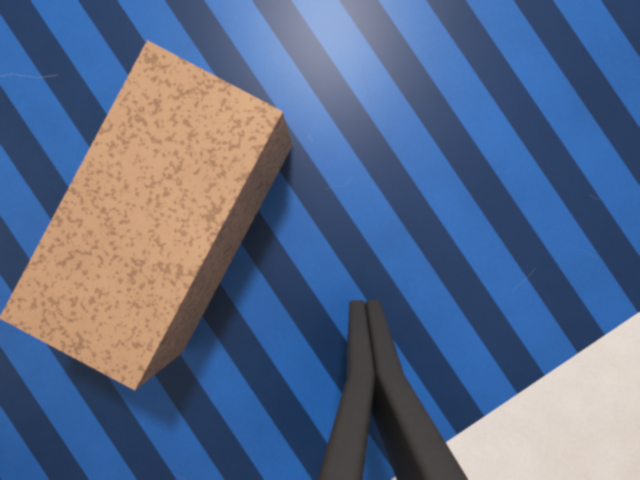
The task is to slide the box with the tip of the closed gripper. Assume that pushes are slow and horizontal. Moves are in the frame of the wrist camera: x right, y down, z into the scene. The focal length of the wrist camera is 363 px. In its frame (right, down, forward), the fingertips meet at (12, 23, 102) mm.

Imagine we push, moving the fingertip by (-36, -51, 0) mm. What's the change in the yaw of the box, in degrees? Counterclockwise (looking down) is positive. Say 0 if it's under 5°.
22
